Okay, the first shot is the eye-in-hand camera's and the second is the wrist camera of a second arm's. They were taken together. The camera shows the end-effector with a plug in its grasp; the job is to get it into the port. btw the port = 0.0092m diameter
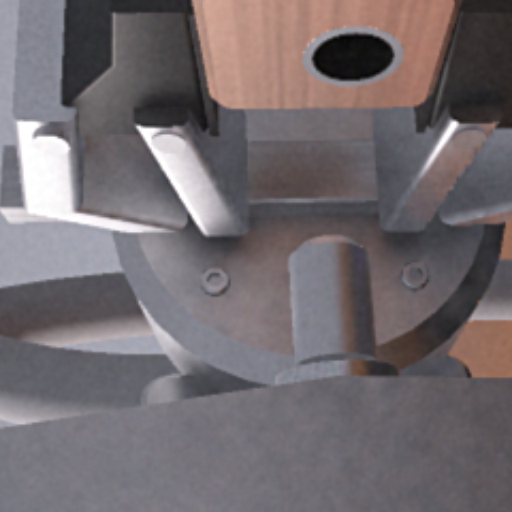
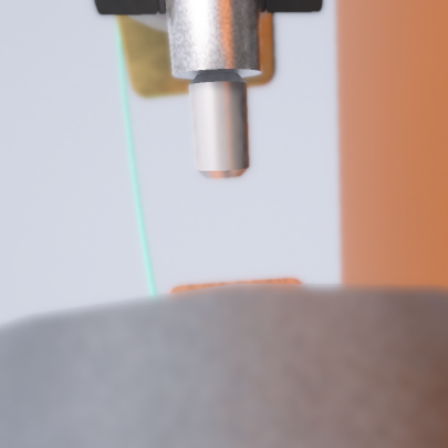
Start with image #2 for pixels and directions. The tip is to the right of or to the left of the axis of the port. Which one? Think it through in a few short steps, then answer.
Tip at [223, 176], port at [254, 303]
Gap along the axis ≈ 22.0 mm
Pushed straight in, it lands at [232, 304]
Its miss has a component of 21.5 px to the left
Scale that way ≈ 5.68 px/mm
Offset = 21.5 / 5.68 = 3.8 mm
=> left
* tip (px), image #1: [328, 247]
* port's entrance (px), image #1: [353, 57]
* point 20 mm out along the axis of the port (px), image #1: [362, 228]
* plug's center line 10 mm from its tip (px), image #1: [334, 338]
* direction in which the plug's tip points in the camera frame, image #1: [-0.07, -0.97, 0.23]
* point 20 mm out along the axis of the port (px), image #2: [248, 188]
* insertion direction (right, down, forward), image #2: [0.05, 0.91, 0.41]
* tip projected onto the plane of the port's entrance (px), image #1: [318, 56]
